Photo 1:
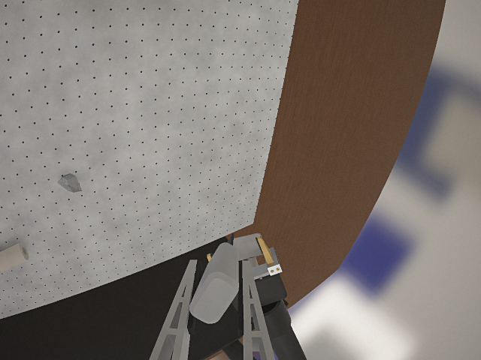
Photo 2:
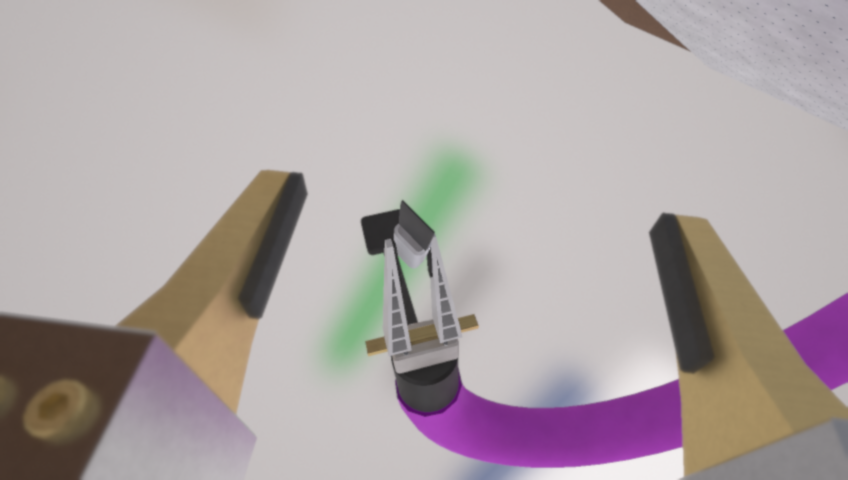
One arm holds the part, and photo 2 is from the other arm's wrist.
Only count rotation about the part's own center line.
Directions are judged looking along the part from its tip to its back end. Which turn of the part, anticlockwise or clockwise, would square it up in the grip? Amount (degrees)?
30.9° clockwise

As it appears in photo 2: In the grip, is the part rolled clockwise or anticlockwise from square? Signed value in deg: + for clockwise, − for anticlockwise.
-30.9

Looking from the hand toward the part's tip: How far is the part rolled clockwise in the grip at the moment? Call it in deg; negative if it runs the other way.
30.9

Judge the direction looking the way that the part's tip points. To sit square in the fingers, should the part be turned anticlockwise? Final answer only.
yes
